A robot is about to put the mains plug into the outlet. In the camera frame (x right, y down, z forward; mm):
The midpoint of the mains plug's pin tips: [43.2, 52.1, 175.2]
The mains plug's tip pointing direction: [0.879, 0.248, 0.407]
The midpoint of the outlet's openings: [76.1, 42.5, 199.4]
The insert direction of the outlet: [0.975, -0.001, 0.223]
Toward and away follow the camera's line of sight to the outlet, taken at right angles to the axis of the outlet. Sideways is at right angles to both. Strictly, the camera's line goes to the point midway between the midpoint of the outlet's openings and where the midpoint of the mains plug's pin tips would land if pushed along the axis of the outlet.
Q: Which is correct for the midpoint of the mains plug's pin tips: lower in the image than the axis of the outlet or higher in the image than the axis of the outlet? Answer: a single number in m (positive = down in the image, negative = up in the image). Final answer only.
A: 0.0136

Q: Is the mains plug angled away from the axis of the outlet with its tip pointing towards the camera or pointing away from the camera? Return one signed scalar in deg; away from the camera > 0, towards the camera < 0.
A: 15

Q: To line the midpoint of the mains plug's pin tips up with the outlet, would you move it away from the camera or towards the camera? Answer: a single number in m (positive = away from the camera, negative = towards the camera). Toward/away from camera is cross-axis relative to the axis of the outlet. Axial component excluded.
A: 0.0132

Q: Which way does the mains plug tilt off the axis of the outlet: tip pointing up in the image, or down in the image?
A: down
